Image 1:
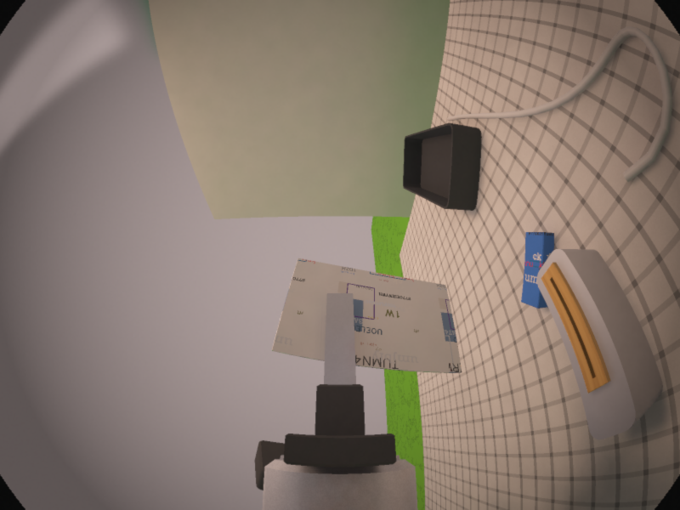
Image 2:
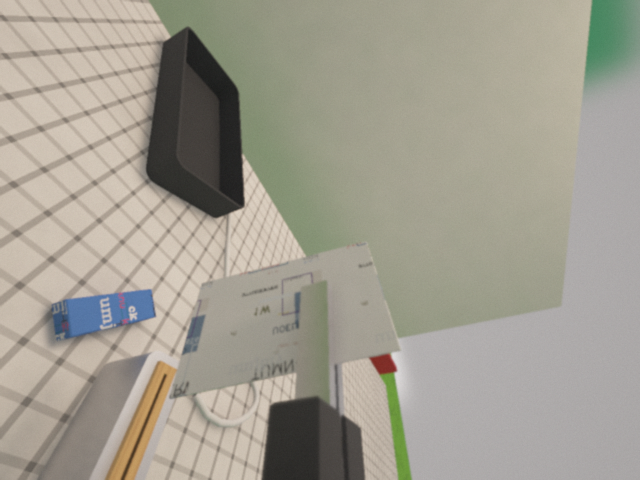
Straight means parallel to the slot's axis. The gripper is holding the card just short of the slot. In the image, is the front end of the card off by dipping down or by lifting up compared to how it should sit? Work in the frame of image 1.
down
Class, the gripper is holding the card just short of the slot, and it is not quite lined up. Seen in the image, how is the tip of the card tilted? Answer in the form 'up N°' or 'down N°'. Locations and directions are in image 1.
down 9°
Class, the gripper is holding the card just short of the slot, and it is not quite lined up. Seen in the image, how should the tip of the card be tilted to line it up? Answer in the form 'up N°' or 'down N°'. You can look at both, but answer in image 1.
up 9°
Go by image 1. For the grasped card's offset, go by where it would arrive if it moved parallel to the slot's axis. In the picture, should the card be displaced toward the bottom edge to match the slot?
Yes
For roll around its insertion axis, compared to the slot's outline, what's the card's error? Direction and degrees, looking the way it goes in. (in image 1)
Counterclockwise 2°
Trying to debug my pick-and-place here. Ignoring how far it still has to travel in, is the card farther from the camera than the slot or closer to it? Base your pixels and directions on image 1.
Farther
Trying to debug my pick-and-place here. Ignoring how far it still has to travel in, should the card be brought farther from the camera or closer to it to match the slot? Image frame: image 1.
Closer
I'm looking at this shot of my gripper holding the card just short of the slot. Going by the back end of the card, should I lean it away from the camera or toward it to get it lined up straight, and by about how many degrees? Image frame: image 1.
Away from the camera, 6°
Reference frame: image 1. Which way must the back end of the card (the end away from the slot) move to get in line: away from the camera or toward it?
Away from the camera
